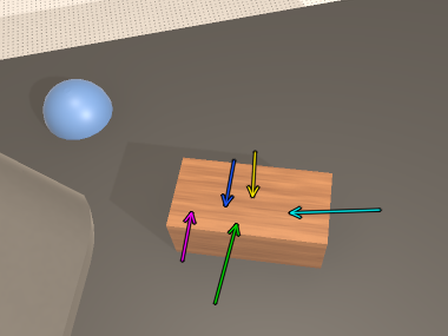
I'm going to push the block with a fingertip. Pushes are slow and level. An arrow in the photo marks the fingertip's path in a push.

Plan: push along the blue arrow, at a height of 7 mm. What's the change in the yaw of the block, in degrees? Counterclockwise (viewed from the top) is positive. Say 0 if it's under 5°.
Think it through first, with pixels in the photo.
The push goes from [234, 160] to [225, 205].
In the photo, it goes mostly down.
The center of mass is at [252, 213]. Projected to the push's height, it's at [252, 221].
The push's line passes left of the center of mass.
Pushing down, left of the center of mass, turns it counterclockwise.
Answer: 23
